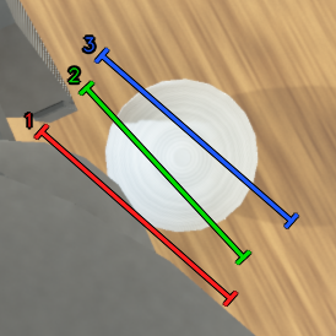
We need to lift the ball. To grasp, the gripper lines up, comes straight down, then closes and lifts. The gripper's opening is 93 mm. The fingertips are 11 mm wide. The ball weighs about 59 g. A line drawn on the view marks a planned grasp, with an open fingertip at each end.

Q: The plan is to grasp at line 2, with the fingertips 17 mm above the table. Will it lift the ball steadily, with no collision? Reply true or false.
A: true
